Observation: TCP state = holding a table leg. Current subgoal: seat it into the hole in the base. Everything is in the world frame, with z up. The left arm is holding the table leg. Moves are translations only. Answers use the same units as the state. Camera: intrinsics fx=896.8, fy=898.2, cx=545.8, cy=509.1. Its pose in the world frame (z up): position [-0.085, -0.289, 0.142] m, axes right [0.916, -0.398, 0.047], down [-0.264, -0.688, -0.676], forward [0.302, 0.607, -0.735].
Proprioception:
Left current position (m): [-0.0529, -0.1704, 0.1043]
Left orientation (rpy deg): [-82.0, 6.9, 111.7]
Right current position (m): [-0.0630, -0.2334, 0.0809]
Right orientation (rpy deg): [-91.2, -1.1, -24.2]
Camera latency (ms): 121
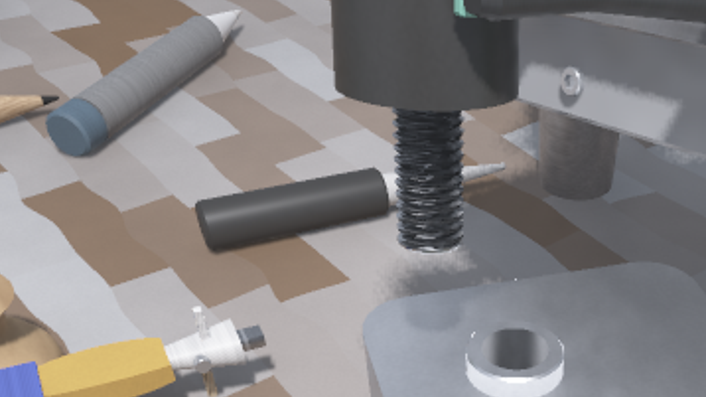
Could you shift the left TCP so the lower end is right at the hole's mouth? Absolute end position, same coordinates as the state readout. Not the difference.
[-0.0423, -0.1787, 0.0879]

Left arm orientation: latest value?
[-82.0, 6.9, 111.7]
